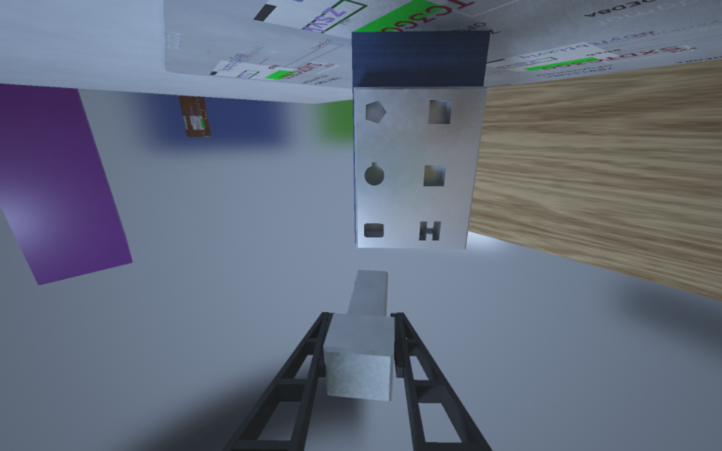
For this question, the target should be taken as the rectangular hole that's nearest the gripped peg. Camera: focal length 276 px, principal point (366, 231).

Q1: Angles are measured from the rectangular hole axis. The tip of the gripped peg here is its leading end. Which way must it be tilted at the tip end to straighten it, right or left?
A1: left

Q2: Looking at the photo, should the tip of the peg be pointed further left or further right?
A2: It should be pointed further left.

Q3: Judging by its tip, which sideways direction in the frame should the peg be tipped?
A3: Left

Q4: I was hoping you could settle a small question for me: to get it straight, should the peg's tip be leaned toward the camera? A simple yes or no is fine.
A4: No

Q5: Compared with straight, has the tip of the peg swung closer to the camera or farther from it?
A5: closer

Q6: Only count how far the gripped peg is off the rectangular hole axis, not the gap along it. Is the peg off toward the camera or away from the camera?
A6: toward the camera

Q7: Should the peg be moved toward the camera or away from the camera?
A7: away from the camera
